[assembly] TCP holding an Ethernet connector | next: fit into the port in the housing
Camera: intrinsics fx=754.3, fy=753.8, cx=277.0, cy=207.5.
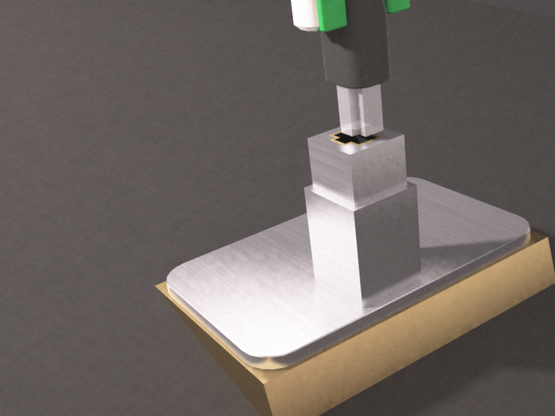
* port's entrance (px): (355, 136)
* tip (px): (361, 129)
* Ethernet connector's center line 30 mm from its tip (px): (353, 27)
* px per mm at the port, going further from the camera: 1.2
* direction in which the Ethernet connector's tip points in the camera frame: [0.12, 0.90, 0.42]
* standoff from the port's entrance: 0.13 cm
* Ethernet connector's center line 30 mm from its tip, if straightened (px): (353, 27)
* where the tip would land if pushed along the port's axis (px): (362, 134)
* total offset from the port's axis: 0.25 cm
